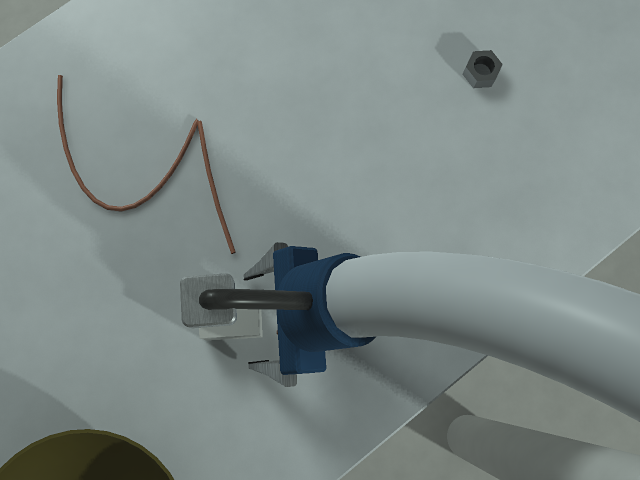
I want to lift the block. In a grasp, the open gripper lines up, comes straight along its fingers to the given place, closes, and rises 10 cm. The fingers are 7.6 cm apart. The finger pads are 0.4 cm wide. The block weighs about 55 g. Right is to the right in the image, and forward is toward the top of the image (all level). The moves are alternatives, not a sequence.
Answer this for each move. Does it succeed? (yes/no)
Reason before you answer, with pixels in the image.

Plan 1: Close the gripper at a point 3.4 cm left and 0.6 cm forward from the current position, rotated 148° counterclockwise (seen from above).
Open fingertips: [190, 351] and [231, 278]
Their height above the table: 0.9 cm
Way in: clear.
The fingers overlap it by 1.7 cm from their tips.
They meet a corner or a slope.
That's too steep for friction to hold.
Answer: no

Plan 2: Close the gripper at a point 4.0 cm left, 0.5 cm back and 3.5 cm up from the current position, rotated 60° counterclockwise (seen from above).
Open fingertips: [159, 304] and [235, 342]
Their height above the table: 4.4 cm
Way in: clear.
Between the pads: nothing. They close 0.8 cm short of it.
Answer: no

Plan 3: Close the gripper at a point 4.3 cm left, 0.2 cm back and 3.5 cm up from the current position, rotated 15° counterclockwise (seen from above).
Open fingertips: [181, 279] and [207, 361]
Their height above the table: 4.4 cm
Way in: clear.
Between the pads: nothing. They close 1.0 cm to the side of it.
Answer: no
